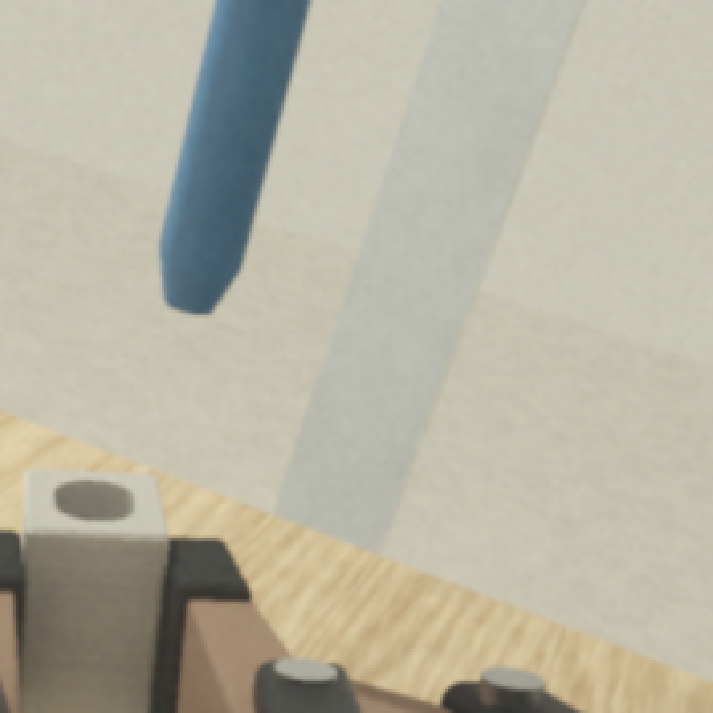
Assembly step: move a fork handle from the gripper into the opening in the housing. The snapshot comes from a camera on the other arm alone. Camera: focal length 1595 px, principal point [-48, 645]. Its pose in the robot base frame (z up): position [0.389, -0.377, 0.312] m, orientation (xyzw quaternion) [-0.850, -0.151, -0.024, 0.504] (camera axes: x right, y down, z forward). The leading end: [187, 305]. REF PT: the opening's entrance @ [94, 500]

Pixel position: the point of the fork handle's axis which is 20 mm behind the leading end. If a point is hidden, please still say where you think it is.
[251, 47]

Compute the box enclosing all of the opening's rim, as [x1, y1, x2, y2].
[53, 480, 135, 521]

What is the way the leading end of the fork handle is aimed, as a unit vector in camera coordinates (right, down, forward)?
[-0.17, 0.87, 0.46]

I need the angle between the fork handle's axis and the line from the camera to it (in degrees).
76 degrees

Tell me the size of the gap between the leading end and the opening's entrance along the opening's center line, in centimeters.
2.33 cm

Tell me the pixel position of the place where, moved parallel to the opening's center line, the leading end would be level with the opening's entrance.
[160, 566]

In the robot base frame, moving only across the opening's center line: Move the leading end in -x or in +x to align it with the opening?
-x

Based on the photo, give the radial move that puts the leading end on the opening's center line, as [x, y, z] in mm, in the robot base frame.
[-7.8, 13.1, -1.3]

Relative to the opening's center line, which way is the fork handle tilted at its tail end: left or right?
Right

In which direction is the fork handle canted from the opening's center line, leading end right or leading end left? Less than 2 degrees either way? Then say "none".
Left

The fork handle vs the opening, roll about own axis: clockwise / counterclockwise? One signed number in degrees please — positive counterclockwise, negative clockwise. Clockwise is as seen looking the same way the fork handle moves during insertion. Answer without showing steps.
+5

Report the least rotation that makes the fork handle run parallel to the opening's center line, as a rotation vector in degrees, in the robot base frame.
[2, -8, 0]

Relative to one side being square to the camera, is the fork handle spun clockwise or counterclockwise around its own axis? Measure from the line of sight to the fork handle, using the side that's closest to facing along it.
Counterclockwise

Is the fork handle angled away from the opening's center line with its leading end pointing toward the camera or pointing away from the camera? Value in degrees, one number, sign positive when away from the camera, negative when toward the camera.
-1

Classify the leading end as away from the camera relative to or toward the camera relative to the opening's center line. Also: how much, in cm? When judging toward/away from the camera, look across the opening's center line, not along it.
Toward, 1.38 cm

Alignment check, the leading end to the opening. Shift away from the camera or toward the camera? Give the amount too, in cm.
Away, 1.38 cm
